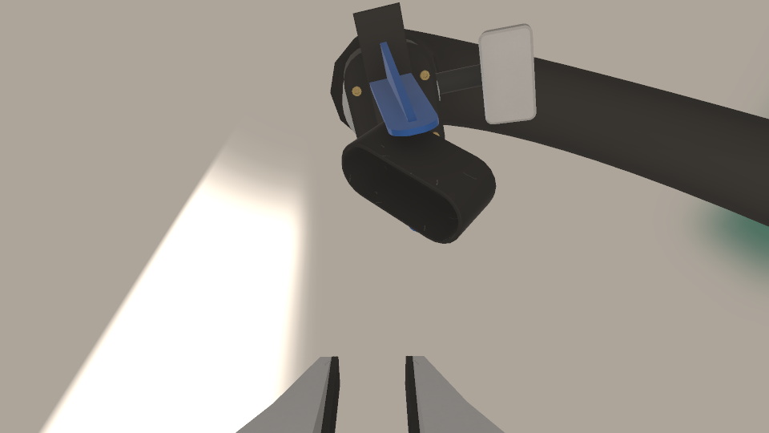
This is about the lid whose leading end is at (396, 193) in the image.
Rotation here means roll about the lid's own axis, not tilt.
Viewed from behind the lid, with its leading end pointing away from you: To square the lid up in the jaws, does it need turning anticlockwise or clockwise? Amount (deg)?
clockwise, 26°
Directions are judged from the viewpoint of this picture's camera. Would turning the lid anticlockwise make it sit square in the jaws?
yes
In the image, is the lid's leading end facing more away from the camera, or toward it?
toward
